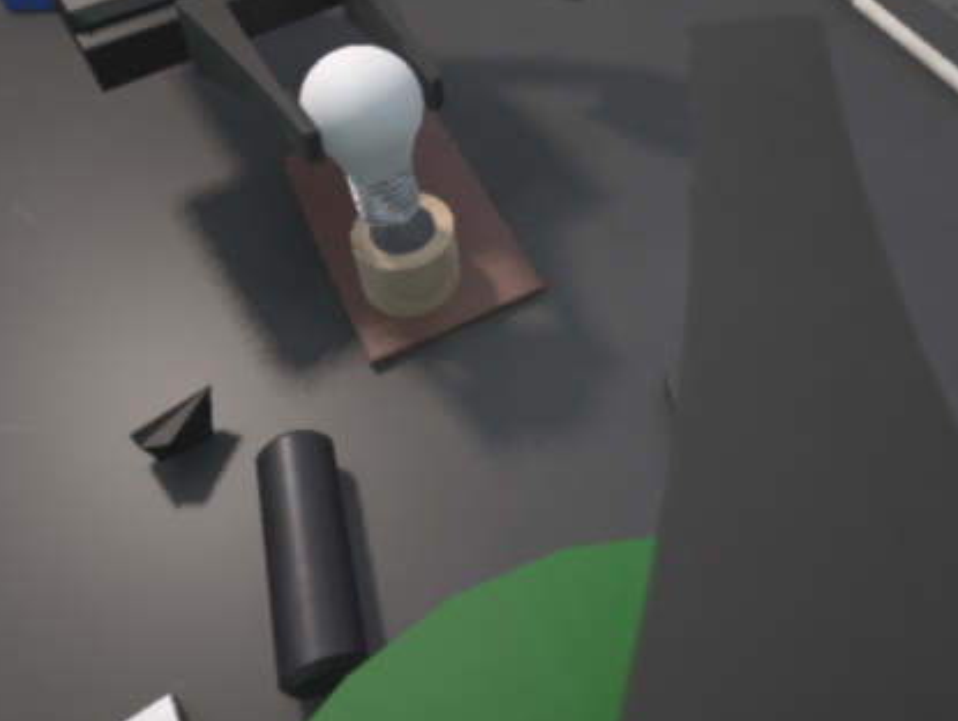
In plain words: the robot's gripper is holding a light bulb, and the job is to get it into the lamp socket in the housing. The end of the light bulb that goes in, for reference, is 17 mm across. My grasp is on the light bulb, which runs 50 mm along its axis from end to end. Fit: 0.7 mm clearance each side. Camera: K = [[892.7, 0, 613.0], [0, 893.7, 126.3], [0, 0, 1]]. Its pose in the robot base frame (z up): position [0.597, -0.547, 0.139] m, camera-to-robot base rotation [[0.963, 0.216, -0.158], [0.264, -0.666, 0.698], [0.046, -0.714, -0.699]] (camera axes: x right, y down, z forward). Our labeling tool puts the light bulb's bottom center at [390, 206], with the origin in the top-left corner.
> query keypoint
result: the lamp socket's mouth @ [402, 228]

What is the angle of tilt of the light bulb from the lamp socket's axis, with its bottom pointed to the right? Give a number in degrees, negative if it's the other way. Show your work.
Bottom at [390, 206]
30 mm back along its center line: [367, 122]
If it were straight, that would be at [374, 127]
The difference has a component of 6.1 px to the left
At about 4.15 px/mm, that's 6.1 / 4.15 = 1.5 mm
Its rear end leans asin(1.5 / 30) = 3° that way, so its bottom points to the right
So: 3
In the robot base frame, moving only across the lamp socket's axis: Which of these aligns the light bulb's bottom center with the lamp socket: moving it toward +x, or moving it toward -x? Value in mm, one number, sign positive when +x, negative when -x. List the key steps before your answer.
Move to the right ≈ 2.2 mm, along [0.84, 0.55, 0.00]
Move further from the camera ≈ -0.3 mm, along [-0.55, 0.84, 0.00]
x: 2.2 × 0.84 + -0.3 × -0.55 = 2.0 mm
So: 2.0
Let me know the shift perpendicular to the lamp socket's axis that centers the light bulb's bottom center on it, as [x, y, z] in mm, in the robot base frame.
[2.0, 1.0, 0.0]
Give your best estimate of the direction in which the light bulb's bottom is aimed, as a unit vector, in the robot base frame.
[0.09, -0.04, -1.00]
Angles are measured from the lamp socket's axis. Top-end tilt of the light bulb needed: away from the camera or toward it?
The top end needs tilting 5° toward the camera.
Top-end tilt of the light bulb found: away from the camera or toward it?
The top end is tilted 5° away from the camera.
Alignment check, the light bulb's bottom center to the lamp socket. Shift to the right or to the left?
Right
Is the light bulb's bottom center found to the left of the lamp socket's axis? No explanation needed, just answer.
Yes
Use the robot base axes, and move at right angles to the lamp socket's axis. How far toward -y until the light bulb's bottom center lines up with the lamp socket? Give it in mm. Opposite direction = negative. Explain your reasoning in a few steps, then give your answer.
Move to the right ≈ 2.2 mm, along [0.84, 0.55, 0.00]
Move further from the camera ≈ -0.3 mm, along [-0.55, 0.84, 0.00]
y: 2.2 × 0.55 + -0.3 × 0.84 = 1.0 mm
So: -1.0
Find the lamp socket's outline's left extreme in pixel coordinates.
[369, 235]
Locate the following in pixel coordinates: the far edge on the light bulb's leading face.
[386, 187]
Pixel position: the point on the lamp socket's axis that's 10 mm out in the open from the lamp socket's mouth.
[398, 205]
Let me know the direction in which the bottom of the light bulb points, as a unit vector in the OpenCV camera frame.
[0.03, 0.76, 0.65]
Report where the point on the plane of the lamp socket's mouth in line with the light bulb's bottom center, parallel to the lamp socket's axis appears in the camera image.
[394, 229]
